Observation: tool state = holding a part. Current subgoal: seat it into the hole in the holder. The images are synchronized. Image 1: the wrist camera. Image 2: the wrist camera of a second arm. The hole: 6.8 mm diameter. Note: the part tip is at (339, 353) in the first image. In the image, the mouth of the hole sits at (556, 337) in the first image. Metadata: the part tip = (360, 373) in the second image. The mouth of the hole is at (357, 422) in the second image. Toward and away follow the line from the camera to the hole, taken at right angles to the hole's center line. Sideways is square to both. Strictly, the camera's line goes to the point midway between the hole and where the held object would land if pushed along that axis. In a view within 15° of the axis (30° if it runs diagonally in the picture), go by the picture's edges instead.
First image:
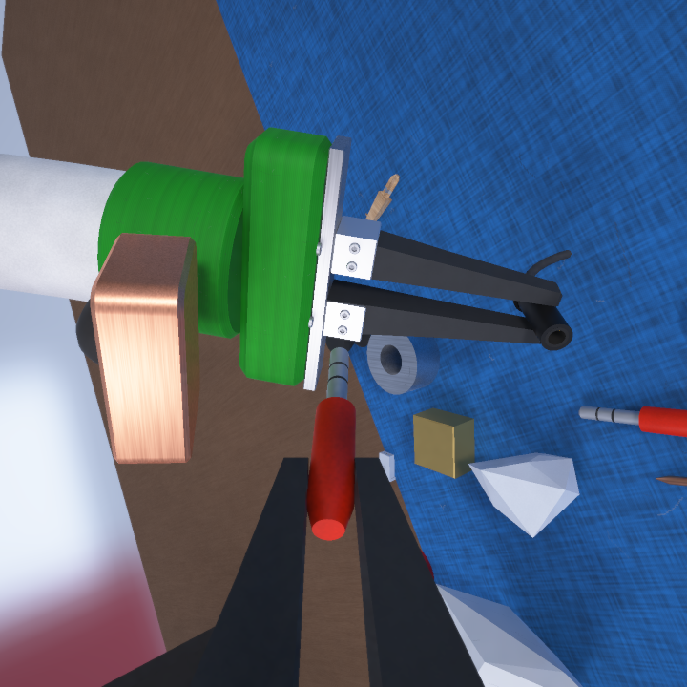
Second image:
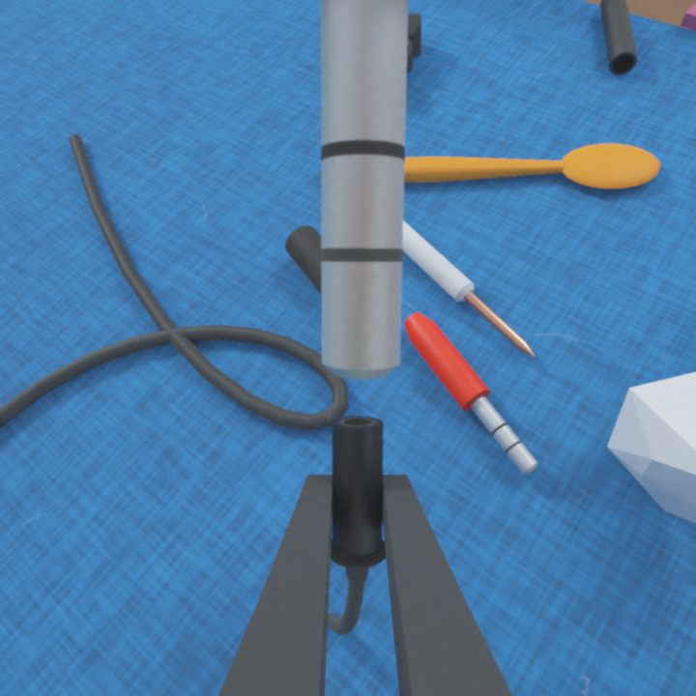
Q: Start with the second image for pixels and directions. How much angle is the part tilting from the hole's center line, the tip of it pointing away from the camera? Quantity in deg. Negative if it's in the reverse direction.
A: 3
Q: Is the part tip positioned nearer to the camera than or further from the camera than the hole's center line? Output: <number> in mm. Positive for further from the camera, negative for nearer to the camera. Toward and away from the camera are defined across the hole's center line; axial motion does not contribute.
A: -87
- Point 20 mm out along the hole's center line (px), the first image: (576, 367)
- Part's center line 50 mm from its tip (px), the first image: (332, 462)
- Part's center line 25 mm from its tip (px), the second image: (364, 41)
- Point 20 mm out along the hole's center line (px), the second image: (357, 340)
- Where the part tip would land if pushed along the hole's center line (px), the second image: (360, 670)
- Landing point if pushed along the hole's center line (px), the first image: (338, 314)
